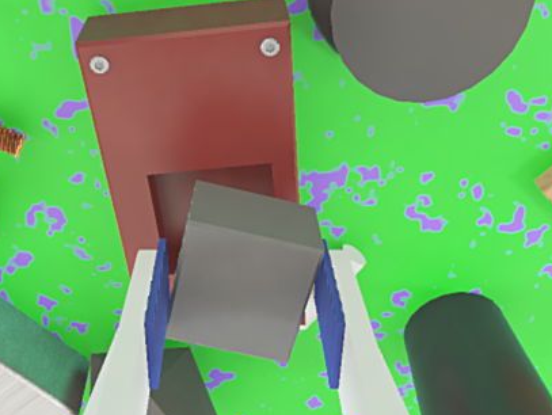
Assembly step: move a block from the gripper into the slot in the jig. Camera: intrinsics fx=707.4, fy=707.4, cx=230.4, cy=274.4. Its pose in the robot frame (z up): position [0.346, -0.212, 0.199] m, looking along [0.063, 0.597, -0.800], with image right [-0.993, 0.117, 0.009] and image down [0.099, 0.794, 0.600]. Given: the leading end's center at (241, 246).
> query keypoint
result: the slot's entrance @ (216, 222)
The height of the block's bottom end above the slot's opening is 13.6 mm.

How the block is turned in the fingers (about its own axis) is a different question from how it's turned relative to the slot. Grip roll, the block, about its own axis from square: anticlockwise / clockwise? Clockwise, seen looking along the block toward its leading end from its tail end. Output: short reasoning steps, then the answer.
Across its leading end, its midline runs from (187, 234) to (295, 258)
Square in the fingers, that would run from (186, 246) to (297, 246)
So it's rolled about 13° clockwise
Final answer: Clockwise
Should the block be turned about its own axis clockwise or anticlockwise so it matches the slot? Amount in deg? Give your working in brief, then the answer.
Across its leading end, its midline runs from (187, 234) to (295, 258)
Matched to the slot, that would run from (186, 251) to (297, 241)
So it's rolled about 19° clockwise
Final answer: Anticlockwise, 19 degrees
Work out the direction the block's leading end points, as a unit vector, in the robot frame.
[-0.01, 0.18, -0.98]
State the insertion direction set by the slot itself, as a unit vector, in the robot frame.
[0.00, 0.00, -1.00]
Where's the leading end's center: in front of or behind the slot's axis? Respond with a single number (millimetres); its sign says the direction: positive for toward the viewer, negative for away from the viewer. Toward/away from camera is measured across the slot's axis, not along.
0.6
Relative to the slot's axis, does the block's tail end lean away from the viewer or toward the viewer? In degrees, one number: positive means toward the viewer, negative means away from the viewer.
10
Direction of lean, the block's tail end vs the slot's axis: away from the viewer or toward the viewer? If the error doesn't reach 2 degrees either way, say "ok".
Toward
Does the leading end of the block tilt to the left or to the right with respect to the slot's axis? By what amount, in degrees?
Right, 2 degrees
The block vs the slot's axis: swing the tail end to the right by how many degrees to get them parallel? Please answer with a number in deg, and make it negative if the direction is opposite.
2
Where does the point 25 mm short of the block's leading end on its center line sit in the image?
(240, 288)
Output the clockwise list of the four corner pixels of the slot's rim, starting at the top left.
(146, 174), (272, 162), (280, 265), (166, 275)
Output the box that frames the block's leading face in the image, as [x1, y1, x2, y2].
[176, 182, 310, 305]
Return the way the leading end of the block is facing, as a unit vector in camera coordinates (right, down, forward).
[0.02, -0.45, 0.89]
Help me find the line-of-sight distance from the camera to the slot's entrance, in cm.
20.9 cm
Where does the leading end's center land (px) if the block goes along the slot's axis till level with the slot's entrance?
(240, 220)
